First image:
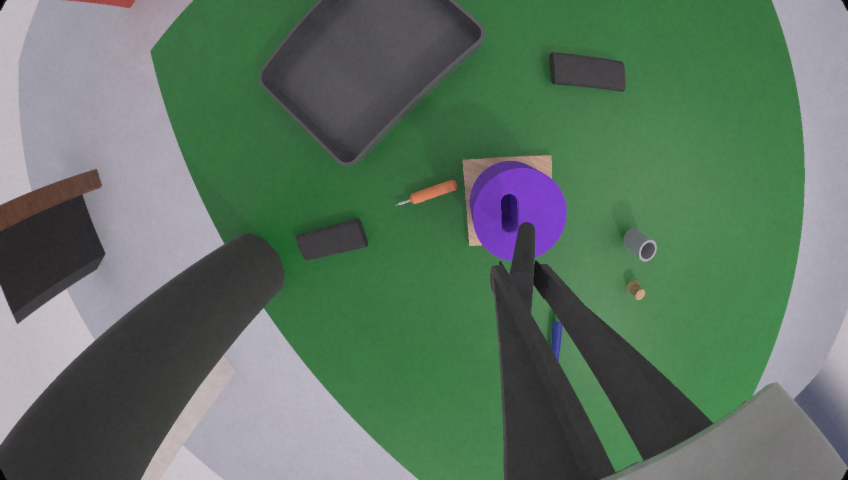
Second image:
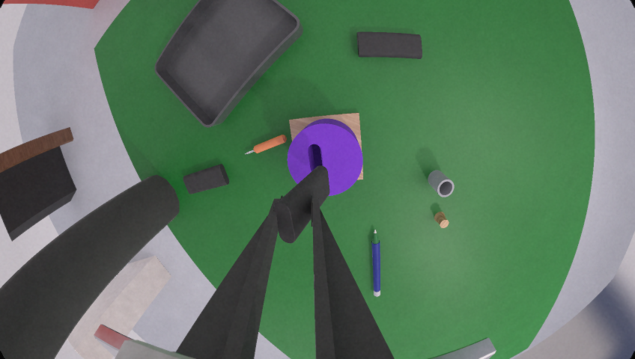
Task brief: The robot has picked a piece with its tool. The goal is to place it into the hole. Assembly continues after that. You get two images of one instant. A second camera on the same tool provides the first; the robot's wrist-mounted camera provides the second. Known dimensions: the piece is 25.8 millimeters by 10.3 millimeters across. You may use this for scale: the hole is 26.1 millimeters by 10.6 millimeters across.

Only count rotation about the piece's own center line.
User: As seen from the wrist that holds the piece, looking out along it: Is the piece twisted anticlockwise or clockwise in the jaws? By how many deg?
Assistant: anticlockwise, 7.2 deg
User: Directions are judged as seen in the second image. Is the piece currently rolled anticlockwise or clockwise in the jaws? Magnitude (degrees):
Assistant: anticlockwise, 7.2 deg
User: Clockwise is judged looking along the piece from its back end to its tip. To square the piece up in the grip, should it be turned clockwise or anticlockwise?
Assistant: clockwise
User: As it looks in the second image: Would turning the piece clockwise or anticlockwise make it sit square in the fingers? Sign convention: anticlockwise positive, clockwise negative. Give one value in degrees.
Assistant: -7.2
